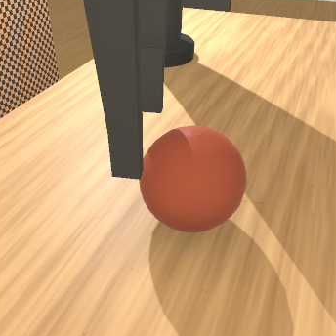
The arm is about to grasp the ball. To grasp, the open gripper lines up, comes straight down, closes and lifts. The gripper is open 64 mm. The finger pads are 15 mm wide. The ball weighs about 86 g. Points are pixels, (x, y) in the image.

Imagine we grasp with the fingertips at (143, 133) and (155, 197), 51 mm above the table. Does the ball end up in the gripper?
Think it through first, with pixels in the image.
Way in: clear.
The fingers overlap it by 7 mm from their tips.
They meet a corner or a slope.
That's too steep for friction to hold.
Answer: No
